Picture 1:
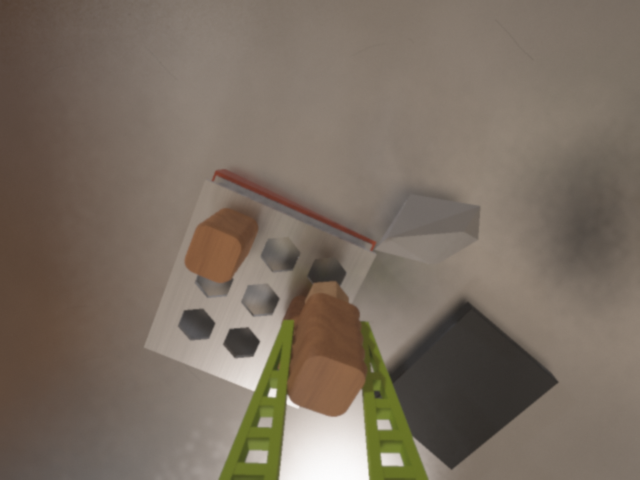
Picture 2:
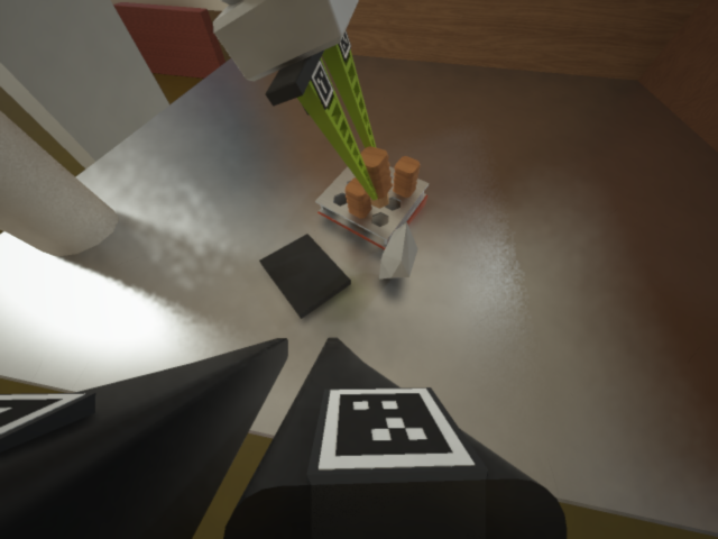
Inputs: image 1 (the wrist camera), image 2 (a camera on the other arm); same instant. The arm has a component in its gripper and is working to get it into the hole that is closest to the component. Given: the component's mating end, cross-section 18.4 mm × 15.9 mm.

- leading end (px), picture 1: [326, 297]
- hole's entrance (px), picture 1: [326, 274]
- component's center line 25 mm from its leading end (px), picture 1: [326, 334]
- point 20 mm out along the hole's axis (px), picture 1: [326, 290]
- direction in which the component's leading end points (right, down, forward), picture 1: [0.02, -0.39, 0.92]
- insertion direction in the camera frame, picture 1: [0.02, -0.26, 0.97]
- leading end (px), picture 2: [380, 201]
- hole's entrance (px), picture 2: [380, 219]
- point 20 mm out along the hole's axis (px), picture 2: [380, 207]
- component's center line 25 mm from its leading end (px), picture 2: [376, 181]
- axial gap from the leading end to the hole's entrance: 28.2 mm
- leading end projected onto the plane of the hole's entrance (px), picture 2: [380, 219]
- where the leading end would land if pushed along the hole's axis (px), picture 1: [327, 274]
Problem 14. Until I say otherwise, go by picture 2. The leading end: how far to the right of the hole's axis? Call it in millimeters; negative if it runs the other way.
0.1
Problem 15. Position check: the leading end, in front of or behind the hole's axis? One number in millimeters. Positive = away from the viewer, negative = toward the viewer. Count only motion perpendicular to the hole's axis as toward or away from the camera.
-0.2
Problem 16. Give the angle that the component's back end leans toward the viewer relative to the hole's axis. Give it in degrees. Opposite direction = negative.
-1
